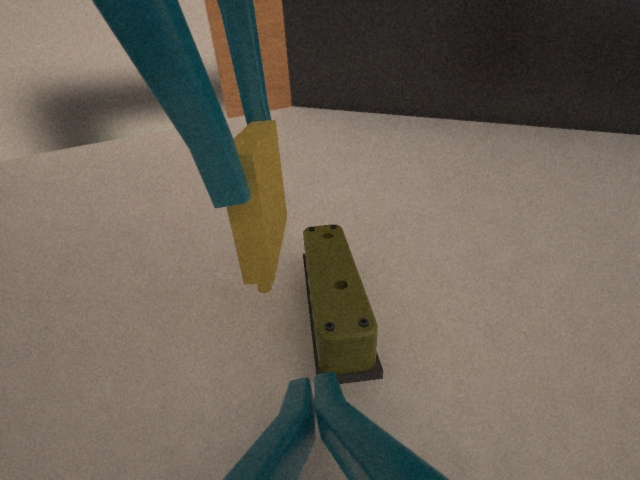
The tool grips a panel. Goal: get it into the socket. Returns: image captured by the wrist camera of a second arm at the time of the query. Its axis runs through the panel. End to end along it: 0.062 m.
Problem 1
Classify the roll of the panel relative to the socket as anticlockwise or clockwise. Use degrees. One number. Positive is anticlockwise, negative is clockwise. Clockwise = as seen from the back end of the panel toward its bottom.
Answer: -6
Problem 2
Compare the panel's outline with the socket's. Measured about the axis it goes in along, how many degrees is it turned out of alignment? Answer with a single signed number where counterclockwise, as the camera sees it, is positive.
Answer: -6 degrees
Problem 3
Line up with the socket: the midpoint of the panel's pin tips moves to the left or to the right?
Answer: right
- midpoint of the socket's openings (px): (333, 257)
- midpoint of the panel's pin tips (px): (271, 260)
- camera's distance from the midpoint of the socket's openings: 16.2 cm
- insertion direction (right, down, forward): [0.06, 0.86, 0.51]
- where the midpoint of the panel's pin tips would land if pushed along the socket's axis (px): (272, 264)
